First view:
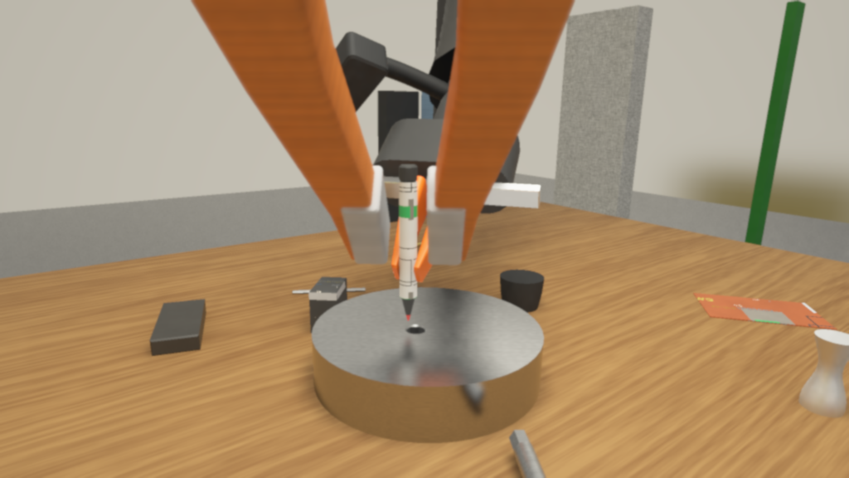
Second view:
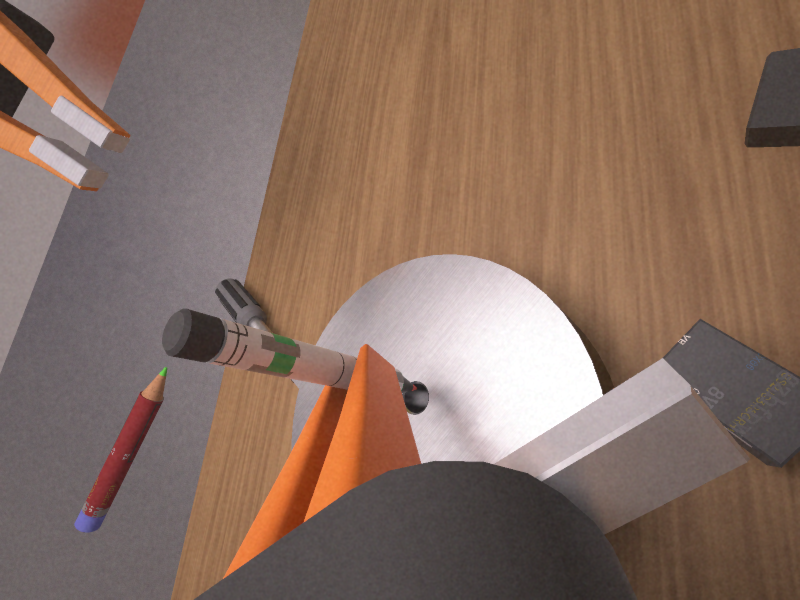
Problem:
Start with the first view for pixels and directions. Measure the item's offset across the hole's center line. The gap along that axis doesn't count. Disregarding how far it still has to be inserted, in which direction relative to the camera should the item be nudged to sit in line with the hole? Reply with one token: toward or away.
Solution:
toward
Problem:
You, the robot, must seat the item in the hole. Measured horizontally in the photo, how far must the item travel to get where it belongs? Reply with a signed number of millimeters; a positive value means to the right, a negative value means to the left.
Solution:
+4.5 mm
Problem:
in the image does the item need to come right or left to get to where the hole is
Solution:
right
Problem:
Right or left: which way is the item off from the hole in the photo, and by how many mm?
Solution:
Left, 4.5 mm
